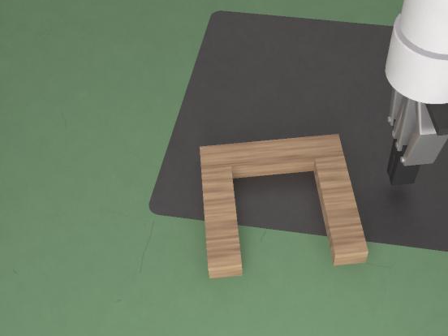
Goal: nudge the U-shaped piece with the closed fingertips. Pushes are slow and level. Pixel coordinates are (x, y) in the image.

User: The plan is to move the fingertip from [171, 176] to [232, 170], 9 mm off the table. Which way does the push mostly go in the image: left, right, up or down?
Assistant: right

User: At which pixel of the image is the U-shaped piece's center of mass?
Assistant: [276, 191]

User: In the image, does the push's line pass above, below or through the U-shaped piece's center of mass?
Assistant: Above it

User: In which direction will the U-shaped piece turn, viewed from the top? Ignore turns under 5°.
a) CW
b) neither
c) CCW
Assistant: a
